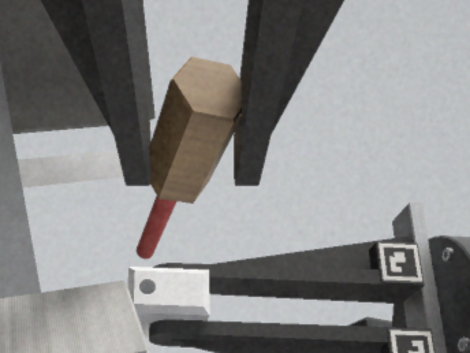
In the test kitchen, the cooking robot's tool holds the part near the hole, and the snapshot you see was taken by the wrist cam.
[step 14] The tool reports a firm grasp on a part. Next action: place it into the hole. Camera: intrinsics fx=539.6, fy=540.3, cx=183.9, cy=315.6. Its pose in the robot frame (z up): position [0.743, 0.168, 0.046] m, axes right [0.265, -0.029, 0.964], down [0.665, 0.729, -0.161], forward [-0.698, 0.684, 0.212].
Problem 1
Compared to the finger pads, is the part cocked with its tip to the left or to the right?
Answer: left
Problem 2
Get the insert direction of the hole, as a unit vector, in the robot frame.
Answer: [-0.45, 0.89, 0.05]
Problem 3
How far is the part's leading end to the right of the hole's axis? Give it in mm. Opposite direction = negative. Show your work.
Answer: Tip at [144, 251], hole at [147, 286]
Gap along the axis ≈ 21.7 mm
Pushed straight in, it lands at [143, 280]
Its miss has a component of 4.8 px to the left
Scale that way ≈ 2.97 px/mm
Offset = 4.8 / 2.97 = 1.6 mm
So: -1.6
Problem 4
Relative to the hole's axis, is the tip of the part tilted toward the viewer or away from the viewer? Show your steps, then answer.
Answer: If it were straight, the part would be seen about 27° from end-on
It's seen about 30° from end-on
Its rear end leans 30 - 27 = 3° away from the viewer, so its tip points toward the viewer
So: toward
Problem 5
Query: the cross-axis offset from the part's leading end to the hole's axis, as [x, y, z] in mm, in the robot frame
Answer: [2.3, 1.1, 1.0]
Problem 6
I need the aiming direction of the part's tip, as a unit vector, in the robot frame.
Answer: [-0.45, 0.88, -0.12]
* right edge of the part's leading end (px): [153, 252]
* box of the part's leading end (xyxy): [136, 243, 153, 259]
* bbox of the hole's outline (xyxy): [139, 278, 155, 294]
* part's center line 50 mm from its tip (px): [189, 143]
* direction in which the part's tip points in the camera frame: [-0.26, 0.36, 0.90]
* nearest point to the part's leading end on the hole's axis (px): [149, 258]
